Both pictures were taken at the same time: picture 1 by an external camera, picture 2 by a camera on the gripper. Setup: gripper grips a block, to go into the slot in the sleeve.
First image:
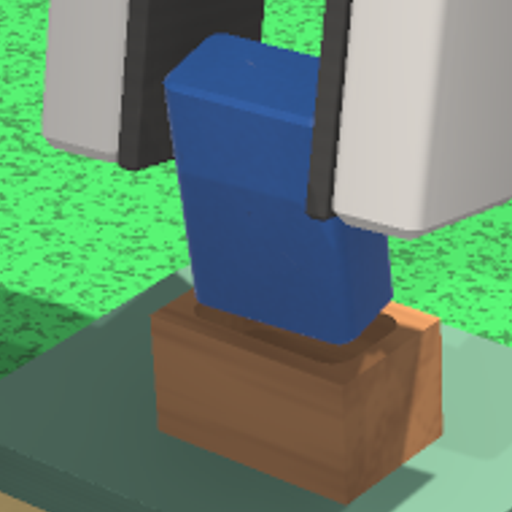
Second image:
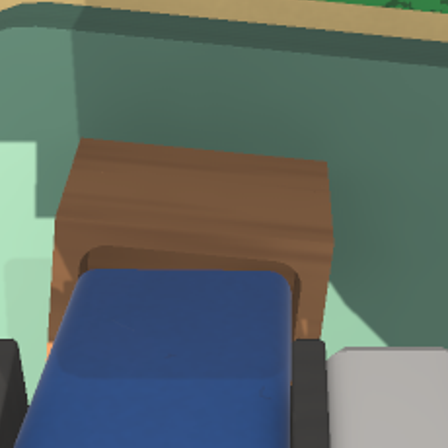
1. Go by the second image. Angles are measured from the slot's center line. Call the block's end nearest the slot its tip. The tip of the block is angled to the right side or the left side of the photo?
It is angled to the right side.
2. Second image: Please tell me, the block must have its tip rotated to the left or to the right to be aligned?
To the left.
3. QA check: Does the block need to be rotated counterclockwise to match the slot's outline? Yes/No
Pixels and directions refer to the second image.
No
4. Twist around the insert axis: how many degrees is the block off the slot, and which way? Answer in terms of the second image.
6.2°, counterclockwise
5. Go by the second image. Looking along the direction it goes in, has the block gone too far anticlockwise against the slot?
Yes
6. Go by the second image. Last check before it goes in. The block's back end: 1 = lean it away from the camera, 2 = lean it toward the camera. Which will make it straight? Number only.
1
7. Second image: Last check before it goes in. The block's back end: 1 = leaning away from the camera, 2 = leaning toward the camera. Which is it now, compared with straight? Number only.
2
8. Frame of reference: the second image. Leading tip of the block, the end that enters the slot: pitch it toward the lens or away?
Toward the lens
